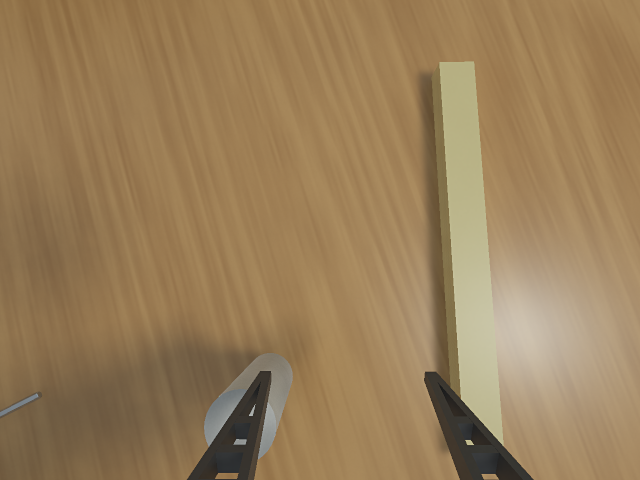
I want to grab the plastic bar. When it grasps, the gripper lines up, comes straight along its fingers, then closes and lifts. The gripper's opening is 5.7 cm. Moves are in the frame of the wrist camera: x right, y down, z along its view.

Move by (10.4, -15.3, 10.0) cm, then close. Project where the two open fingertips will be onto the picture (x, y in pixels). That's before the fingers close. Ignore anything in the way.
(455, 78) and (545, 78)

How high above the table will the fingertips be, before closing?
0.7 cm

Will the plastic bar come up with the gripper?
No

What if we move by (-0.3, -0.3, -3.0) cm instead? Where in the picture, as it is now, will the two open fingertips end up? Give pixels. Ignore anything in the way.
(246, 402) and (440, 402)

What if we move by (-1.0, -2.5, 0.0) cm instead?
(244, 307) and (398, 307)

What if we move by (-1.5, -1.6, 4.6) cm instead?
(252, 311) and (368, 311)

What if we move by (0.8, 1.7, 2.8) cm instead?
(296, 392) and (424, 392)

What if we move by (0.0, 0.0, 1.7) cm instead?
(276, 361) and (413, 361)

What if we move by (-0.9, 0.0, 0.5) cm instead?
(248, 371) and (396, 371)

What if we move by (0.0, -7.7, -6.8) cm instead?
(227, 104) and (519, 104)

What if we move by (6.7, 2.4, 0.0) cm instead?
(450, 441) and (604, 441)
